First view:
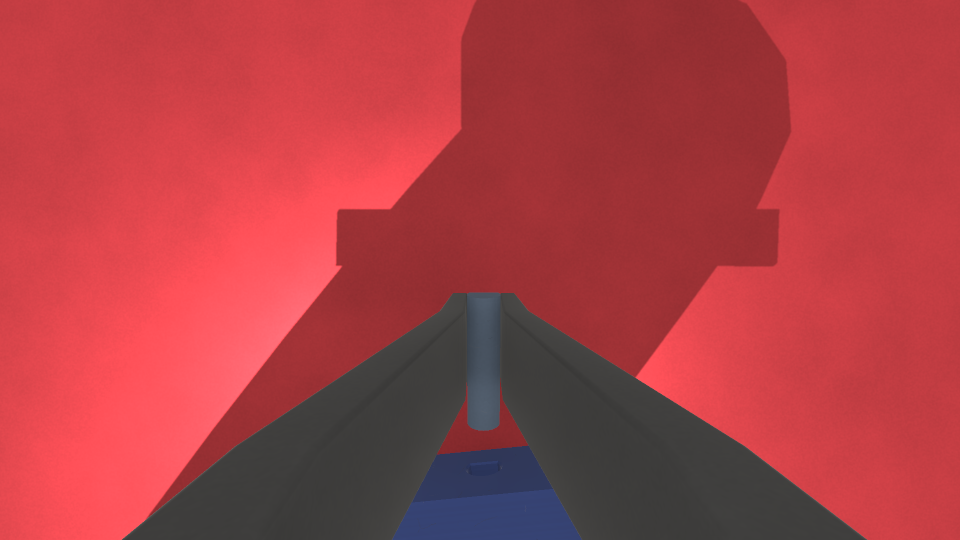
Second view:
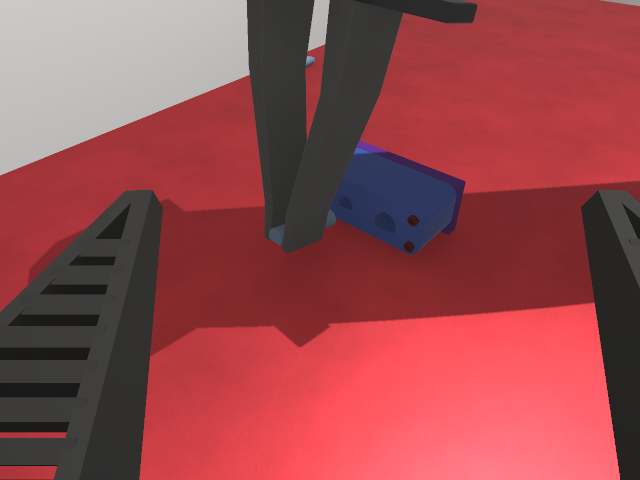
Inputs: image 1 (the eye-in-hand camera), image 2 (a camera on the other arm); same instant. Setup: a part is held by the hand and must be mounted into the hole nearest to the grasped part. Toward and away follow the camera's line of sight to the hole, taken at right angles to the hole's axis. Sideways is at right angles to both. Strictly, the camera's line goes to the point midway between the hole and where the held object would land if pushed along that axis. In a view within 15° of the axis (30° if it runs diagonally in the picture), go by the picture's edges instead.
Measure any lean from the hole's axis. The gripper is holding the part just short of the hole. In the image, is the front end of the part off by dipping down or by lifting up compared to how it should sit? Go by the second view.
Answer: down

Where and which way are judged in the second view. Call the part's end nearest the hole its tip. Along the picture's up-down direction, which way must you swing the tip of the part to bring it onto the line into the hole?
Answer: Upward

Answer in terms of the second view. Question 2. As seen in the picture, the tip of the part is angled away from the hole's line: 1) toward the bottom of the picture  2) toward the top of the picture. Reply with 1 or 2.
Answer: 1

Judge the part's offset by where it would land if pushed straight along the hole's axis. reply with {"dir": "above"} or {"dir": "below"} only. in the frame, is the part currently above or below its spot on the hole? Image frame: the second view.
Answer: {"dir": "below"}

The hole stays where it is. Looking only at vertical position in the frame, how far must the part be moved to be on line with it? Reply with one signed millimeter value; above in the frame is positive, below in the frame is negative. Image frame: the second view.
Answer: +1.1 mm

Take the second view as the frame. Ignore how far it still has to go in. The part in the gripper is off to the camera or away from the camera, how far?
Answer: Away from the camera, 2.8 mm.
